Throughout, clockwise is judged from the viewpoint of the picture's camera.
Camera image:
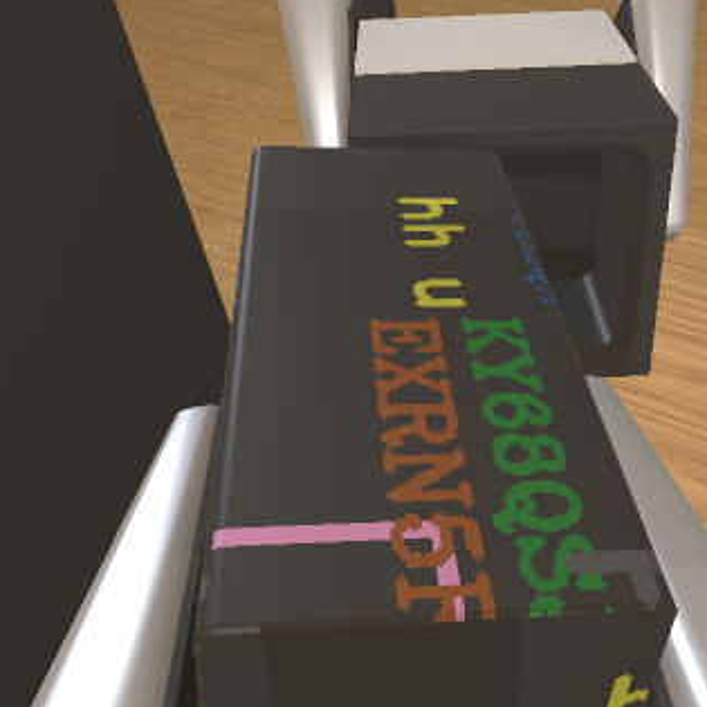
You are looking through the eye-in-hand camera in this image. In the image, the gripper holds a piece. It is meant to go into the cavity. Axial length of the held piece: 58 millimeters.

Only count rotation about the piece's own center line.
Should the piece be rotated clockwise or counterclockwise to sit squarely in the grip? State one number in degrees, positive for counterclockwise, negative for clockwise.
7
